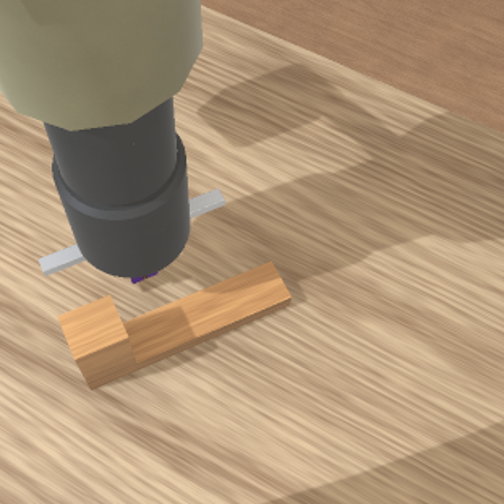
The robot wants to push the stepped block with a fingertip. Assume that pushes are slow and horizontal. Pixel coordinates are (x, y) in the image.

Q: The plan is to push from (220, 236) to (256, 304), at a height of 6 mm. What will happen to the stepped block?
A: It slides, and turns clockwise by about 20° (seen from above).
